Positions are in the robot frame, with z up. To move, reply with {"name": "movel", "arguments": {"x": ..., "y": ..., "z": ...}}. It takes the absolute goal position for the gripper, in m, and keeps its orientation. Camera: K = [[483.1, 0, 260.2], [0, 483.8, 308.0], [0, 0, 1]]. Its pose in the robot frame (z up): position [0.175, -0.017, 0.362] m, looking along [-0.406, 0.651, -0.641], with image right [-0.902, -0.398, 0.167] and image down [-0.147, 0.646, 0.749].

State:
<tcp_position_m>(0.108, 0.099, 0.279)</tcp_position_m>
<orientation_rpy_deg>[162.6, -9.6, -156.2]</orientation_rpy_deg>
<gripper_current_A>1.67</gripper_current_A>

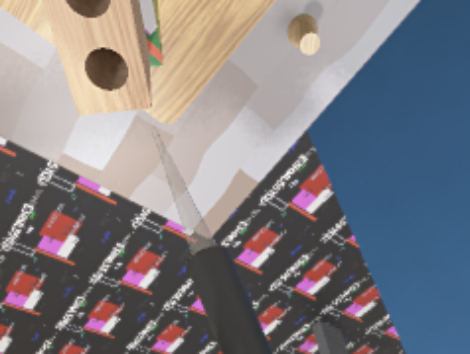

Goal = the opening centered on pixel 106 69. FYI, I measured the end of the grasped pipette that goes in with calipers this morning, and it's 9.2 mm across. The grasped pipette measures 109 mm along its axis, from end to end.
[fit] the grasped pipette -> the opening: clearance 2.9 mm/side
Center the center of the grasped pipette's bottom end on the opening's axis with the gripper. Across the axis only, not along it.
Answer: {"name": "movel", "arguments": {"x": 0.126, "y": 0.094, "z": 0.279}}
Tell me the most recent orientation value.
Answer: [162.6, -9.6, -156.2]
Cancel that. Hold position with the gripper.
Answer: {"name": "movel", "arguments": {"x": 0.108, "y": 0.099, "z": 0.279}}
